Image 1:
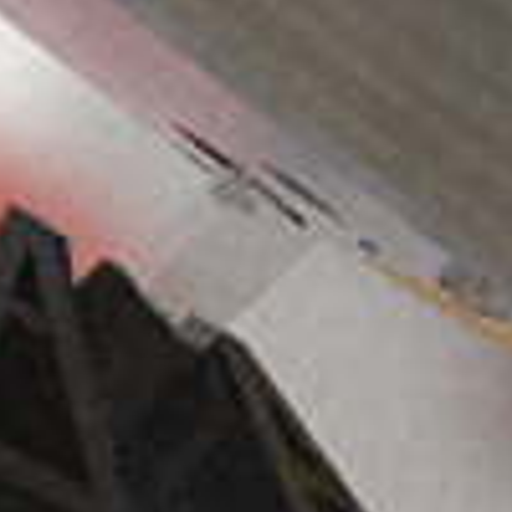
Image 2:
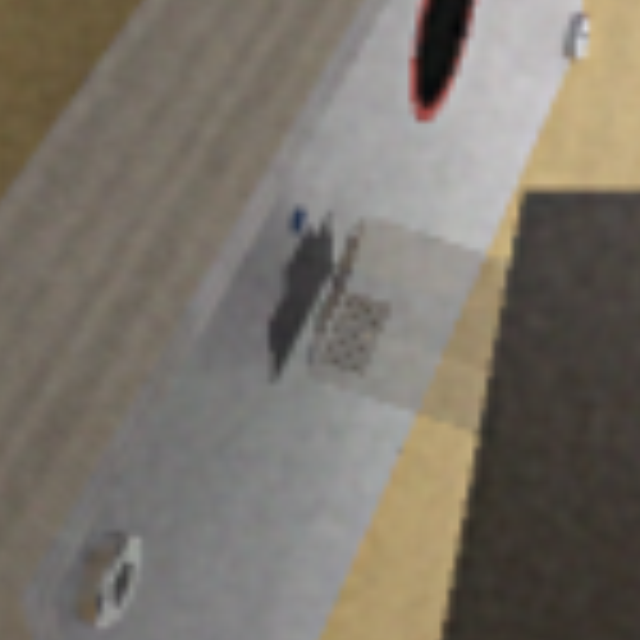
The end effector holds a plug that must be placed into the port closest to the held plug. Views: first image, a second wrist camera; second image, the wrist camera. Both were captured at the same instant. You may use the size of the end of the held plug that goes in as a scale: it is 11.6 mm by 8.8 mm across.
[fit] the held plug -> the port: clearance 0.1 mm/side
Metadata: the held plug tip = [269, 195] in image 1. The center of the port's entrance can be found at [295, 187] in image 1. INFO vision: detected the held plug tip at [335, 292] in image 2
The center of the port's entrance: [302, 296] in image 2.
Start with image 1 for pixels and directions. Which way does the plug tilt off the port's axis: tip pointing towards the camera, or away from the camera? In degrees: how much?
1° towards
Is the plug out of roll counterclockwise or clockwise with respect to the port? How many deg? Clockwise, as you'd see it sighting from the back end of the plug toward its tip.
8° clockwise
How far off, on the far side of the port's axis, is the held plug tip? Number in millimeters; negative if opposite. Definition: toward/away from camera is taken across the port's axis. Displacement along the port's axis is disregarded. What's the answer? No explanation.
1.8
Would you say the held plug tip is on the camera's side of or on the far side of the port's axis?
Far side
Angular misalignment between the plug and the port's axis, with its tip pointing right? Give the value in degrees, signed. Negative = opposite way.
10
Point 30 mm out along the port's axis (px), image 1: [99, 451]
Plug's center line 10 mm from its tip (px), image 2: [459, 335]
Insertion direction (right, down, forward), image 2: [-0.95, -0.20, 0.26]
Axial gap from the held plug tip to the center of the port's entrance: 1.9 mm
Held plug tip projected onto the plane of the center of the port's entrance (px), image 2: [313, 286]
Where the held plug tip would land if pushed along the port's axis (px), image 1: [281, 179]
